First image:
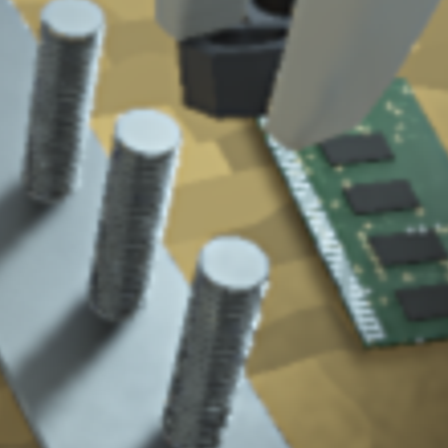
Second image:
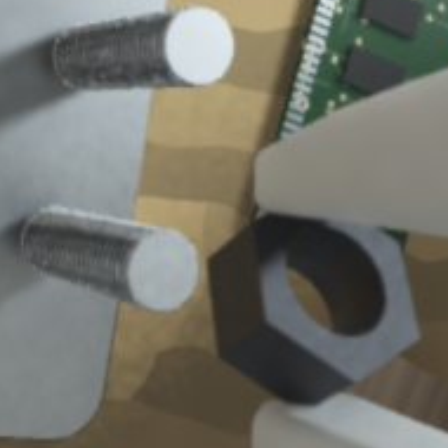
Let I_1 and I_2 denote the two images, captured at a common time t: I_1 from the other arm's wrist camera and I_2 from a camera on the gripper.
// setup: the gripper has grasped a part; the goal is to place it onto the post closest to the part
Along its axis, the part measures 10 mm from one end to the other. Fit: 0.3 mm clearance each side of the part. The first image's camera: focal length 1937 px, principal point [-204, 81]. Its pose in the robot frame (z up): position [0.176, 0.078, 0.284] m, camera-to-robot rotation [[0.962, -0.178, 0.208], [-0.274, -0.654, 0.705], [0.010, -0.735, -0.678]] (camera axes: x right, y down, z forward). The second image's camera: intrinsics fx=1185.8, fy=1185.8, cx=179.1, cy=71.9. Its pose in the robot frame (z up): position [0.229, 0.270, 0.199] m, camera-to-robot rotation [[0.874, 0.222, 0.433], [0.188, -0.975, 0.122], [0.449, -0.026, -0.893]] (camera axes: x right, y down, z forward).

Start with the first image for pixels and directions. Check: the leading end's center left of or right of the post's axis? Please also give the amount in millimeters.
left, 2.2 mm
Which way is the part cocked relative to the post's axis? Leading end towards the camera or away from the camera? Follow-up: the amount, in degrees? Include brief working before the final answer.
If it were straight, the part would be seen about 48° from end-on
It's seen about 75° from end-on
Its tail end leans 75 - 48 = 27° away from the camera, so its leading end points towards the camera
Final answer: towards, 27°
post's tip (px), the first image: [234, 262]
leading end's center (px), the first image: [257, 102]
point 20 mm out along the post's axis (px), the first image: [254, 176]
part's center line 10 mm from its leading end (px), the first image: [251, 37]
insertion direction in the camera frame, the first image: [-0.01, 0.73, 0.68]
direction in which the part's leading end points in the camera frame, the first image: [0.14, 0.97, 0.22]
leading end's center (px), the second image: [284, 317]
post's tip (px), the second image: [164, 271]
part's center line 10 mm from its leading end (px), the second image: [335, 280]
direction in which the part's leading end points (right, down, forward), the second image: [-0.47, 0.53, 0.71]
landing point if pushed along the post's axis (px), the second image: [141, 274]
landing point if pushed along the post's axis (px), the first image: [217, 270]
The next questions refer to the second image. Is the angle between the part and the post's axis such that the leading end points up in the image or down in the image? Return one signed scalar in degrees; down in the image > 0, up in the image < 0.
31
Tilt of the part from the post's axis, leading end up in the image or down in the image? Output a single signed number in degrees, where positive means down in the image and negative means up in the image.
31
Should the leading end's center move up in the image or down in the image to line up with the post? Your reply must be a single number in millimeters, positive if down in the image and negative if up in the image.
-1.2
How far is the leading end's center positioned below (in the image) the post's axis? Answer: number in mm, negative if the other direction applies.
1.2
